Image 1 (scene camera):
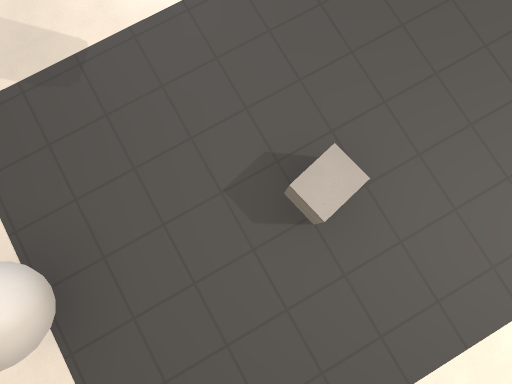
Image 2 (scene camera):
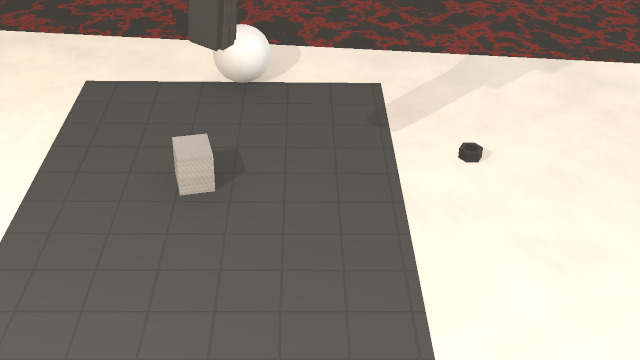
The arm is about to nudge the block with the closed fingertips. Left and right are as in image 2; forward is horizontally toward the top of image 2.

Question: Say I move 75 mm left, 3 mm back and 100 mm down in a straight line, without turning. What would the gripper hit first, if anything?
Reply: Nothing
